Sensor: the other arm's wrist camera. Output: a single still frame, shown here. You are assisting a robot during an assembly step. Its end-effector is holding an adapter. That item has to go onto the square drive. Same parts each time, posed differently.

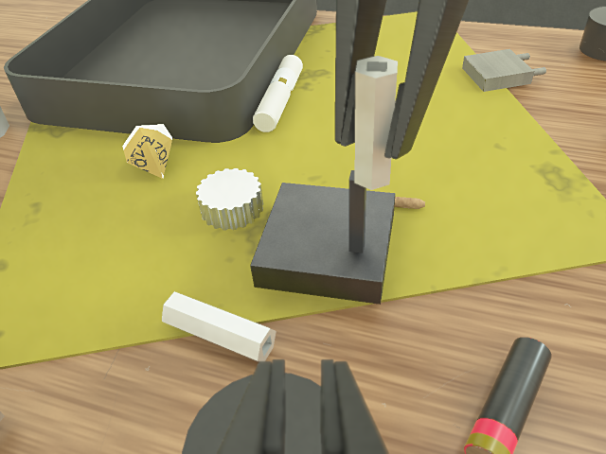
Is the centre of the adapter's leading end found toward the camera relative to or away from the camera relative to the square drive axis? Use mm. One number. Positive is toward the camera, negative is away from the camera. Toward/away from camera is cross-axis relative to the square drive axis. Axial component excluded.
1

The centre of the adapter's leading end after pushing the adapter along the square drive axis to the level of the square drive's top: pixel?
(372, 178)

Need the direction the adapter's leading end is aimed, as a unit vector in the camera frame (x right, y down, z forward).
[0.06, 0.72, 0.69]

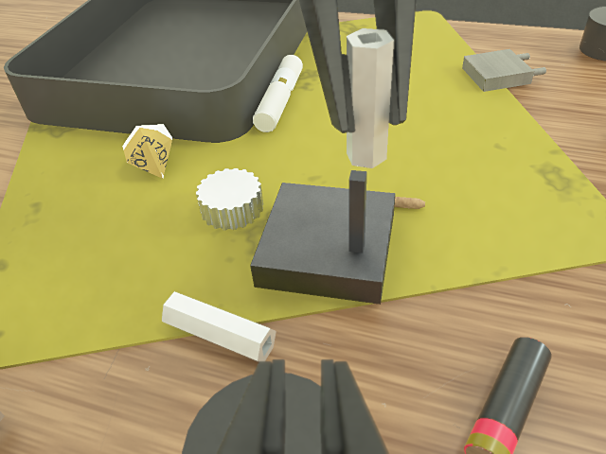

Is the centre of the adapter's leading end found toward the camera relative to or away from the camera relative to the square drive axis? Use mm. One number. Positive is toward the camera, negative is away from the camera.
1

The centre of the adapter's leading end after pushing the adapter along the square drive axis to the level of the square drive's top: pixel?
(365, 176)

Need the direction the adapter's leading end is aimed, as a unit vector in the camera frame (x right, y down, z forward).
[0.06, 0.72, 0.69]

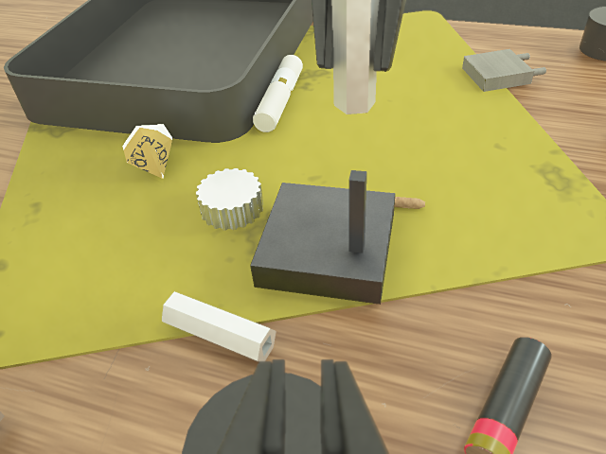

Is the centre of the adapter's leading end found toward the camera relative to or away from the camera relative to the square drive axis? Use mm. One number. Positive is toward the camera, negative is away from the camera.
-10

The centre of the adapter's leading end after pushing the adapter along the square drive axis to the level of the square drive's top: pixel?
(354, 161)

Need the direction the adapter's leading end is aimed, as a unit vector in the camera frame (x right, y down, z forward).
[0.06, 0.72, 0.69]

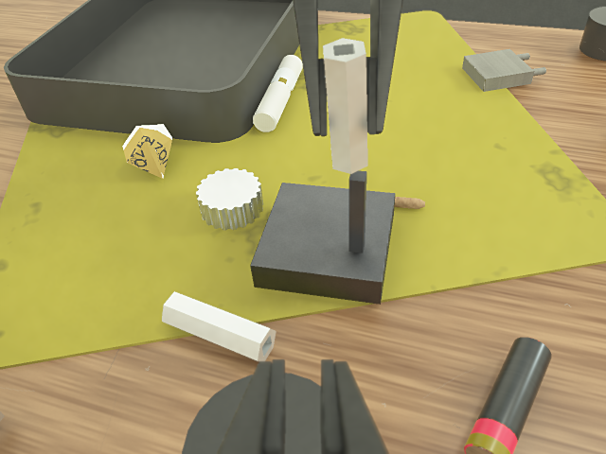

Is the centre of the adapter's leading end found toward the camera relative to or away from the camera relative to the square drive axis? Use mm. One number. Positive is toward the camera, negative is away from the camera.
-1

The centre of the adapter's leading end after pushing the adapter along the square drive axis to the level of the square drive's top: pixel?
(349, 174)

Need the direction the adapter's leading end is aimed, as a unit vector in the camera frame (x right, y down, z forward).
[0.10, 0.68, 0.72]

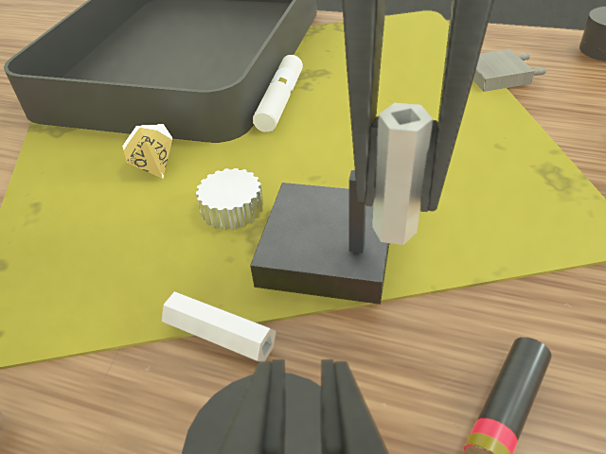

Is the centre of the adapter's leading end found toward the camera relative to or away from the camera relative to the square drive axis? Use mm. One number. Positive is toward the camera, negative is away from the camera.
30

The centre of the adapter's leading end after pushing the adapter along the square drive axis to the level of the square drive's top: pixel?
(394, 231)

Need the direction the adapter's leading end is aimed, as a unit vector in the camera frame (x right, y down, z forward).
[0.05, 0.70, 0.71]

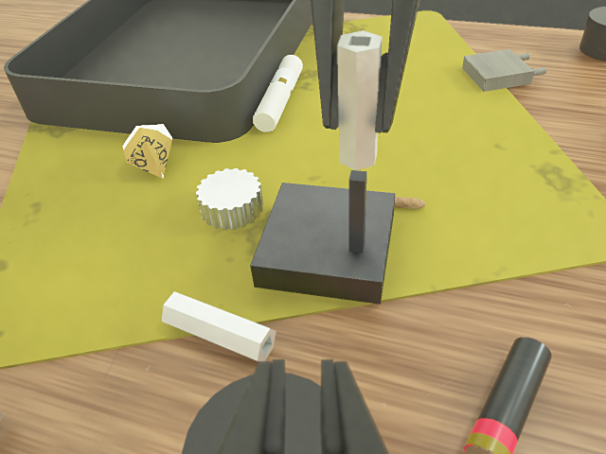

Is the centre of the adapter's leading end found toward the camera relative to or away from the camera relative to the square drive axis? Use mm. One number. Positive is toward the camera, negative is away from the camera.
0

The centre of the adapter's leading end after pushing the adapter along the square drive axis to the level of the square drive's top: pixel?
(358, 175)

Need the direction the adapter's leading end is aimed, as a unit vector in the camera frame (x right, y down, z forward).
[0.06, 0.72, 0.69]

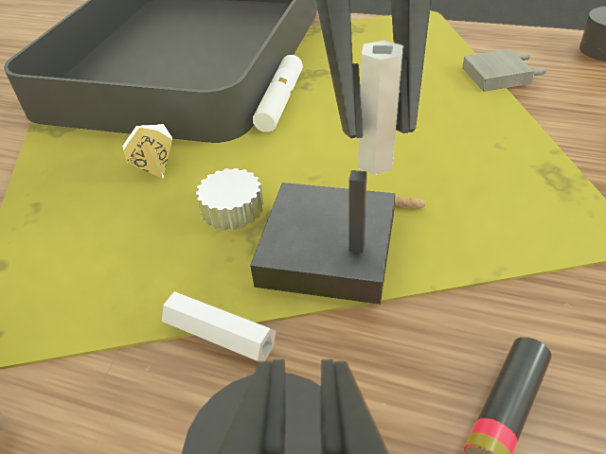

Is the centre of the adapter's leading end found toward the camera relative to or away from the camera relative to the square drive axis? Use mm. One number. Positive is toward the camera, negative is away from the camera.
-5

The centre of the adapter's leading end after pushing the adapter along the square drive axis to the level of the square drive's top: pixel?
(375, 167)

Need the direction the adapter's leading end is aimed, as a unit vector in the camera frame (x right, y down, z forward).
[0.04, 0.74, 0.67]

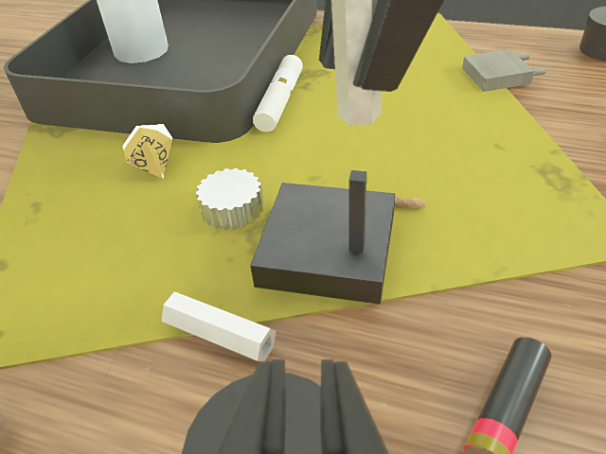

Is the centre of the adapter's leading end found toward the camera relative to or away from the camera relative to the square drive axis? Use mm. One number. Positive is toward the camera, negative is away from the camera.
1

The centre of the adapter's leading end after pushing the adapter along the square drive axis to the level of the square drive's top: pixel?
(358, 177)

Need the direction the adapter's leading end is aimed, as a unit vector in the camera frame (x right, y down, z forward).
[0.09, 0.74, 0.67]
